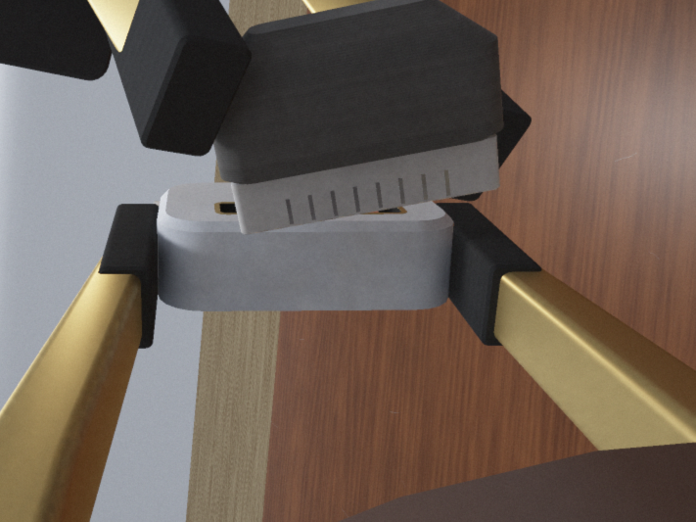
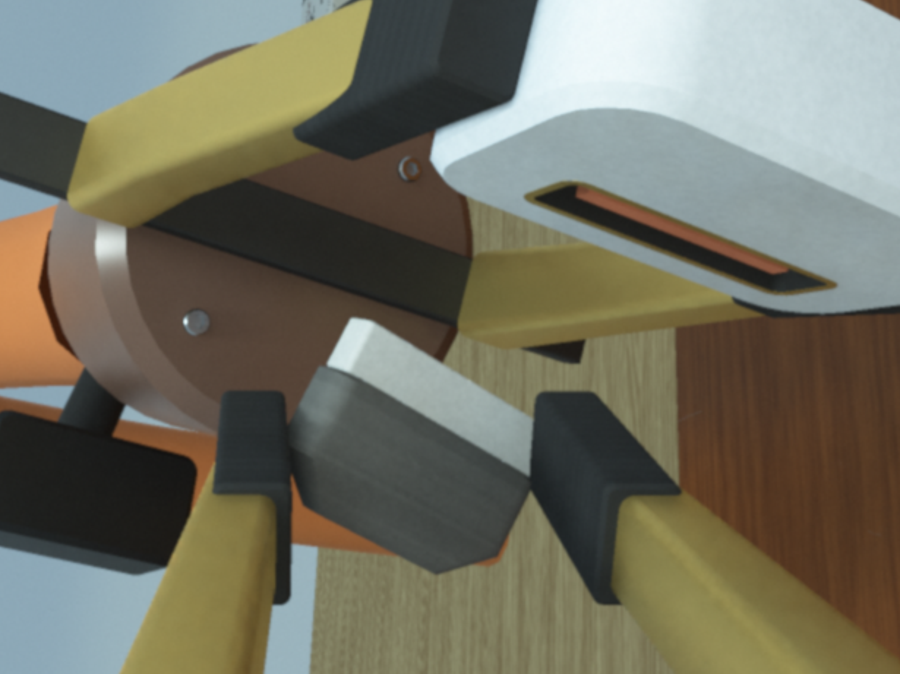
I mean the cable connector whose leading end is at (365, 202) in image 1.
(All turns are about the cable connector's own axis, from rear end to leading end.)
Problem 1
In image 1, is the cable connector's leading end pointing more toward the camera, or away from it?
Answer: Away

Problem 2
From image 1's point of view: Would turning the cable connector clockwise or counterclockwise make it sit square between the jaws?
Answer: Counterclockwise

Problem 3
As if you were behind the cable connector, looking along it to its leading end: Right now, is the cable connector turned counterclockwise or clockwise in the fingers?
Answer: Clockwise

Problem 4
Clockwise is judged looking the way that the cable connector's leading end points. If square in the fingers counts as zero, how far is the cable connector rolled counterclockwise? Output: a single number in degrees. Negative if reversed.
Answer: -23

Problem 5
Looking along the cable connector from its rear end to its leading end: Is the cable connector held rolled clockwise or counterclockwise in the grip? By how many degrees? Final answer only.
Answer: 23° clockwise
